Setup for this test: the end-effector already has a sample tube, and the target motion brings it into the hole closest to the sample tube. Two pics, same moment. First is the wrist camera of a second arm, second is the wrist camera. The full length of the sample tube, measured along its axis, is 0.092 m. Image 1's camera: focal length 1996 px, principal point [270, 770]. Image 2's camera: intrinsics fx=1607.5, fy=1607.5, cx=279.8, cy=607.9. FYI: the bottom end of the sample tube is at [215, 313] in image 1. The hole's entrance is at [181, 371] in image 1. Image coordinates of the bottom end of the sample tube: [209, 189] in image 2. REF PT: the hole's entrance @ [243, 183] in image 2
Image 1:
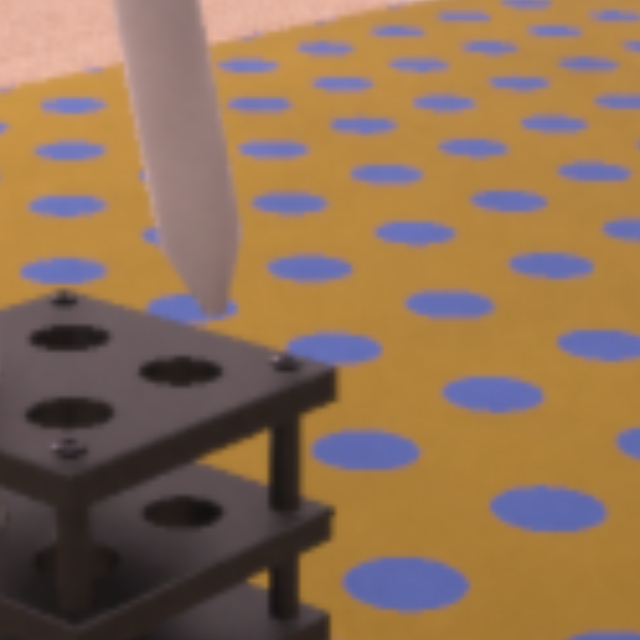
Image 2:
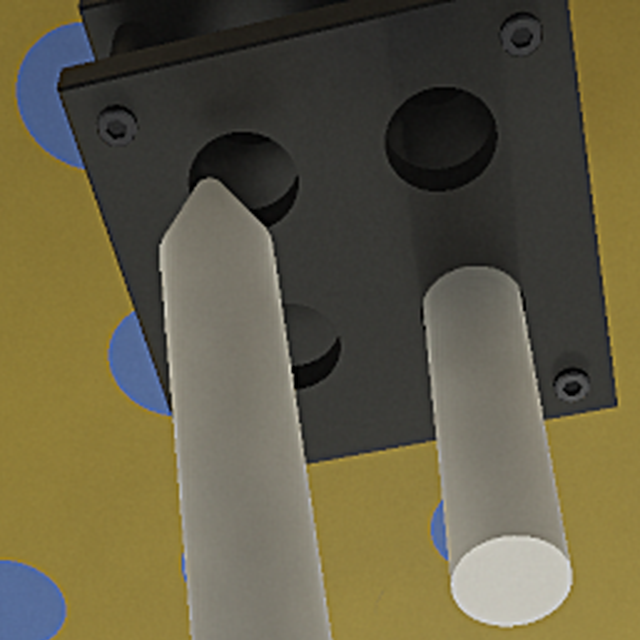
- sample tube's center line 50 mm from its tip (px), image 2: [248, 528]
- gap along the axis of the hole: 9.2 mm
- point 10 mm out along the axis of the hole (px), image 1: [180, 305]
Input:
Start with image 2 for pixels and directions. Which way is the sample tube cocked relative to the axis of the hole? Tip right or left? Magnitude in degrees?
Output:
left, 7.2 deg
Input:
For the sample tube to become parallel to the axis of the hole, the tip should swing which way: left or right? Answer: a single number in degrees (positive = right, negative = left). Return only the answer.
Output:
7.2
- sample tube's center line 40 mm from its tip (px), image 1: [160, 28]
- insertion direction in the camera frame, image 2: [0.01, -0.68, 0.74]
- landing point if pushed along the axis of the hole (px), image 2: [212, 151]
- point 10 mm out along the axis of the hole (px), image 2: [241, 226]
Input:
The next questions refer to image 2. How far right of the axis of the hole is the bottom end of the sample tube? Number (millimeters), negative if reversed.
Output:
-3.8
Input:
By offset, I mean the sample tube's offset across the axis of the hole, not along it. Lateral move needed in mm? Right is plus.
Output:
3.8 mm
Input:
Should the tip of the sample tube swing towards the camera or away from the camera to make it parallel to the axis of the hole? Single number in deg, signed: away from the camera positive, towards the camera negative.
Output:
8.7
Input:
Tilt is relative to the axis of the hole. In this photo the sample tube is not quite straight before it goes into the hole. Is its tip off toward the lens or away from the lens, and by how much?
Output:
Toward the lens, 8.7°
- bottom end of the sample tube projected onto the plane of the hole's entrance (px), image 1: [215, 374]
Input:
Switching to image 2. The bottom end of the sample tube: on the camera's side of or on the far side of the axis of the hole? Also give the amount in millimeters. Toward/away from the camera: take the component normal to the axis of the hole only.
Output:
camera's side, 3.7 mm
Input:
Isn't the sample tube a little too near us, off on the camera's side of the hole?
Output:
Yes
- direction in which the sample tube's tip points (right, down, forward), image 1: [0.18, 0.88, 0.45]
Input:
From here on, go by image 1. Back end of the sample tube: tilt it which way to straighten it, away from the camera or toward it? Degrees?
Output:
Toward the camera, 4.1°
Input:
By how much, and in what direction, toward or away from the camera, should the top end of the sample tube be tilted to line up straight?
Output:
4.1° toward the camera
